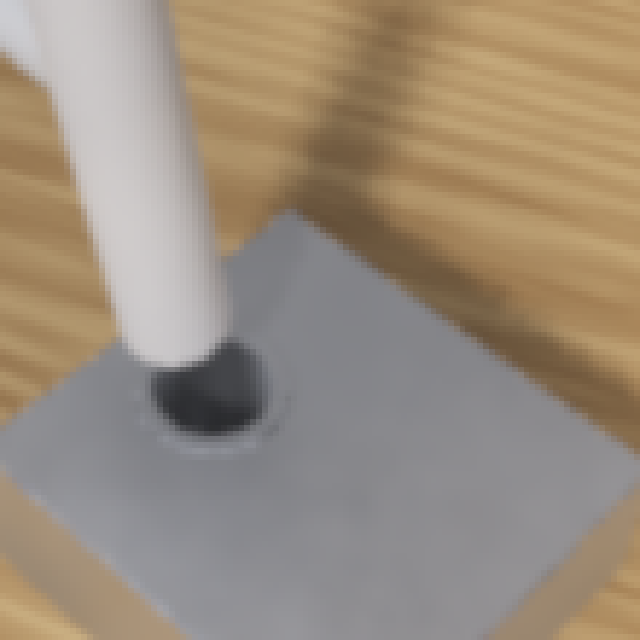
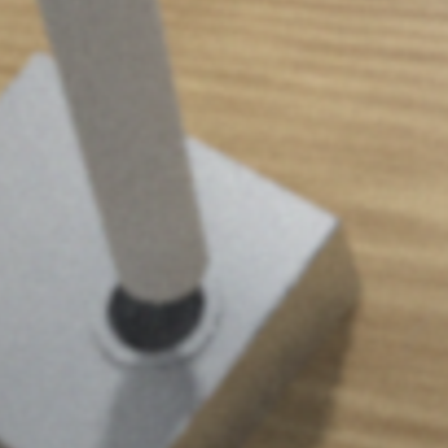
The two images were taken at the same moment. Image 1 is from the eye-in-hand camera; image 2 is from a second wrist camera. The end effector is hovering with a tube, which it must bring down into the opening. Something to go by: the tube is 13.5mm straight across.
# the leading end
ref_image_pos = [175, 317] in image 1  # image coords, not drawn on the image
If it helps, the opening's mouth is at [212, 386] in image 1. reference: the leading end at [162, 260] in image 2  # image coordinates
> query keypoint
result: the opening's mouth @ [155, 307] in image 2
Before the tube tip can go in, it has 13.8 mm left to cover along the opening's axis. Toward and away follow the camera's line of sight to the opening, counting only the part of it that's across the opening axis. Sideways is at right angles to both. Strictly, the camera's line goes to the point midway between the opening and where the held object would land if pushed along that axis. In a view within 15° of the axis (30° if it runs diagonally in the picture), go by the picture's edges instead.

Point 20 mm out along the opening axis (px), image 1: [213, 284]
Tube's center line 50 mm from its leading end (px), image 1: [108, 43]
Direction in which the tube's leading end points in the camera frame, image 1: [0.11, 0.68, 0.73]
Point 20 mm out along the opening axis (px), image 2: [119, 248]
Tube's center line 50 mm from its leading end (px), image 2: [104, 28]
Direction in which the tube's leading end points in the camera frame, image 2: [0.11, 0.68, 0.73]
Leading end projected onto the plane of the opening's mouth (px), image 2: [184, 300]
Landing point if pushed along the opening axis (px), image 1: [176, 386]
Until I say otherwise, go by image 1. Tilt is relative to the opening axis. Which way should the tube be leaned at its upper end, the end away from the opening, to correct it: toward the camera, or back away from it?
Back away from it
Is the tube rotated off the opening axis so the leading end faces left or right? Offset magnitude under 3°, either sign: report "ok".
Right
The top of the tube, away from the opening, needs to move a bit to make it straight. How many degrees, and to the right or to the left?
7.0° to the right
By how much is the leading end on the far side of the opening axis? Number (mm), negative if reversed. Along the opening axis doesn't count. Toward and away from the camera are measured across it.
0.0
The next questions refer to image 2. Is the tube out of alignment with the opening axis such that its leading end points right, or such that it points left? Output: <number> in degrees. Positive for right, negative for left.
-8.6
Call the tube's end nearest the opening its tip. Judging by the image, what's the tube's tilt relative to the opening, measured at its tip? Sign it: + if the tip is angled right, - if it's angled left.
-8.6°
